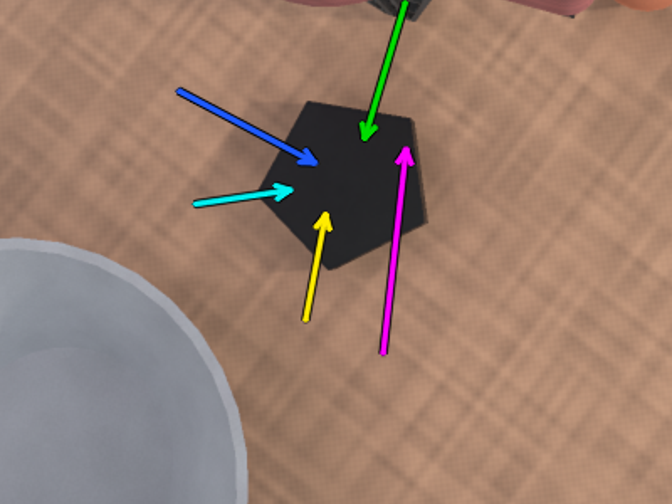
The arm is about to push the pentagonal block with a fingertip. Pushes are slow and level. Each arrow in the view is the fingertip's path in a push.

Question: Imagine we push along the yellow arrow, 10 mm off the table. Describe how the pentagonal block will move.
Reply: It slides along with almost no turn.
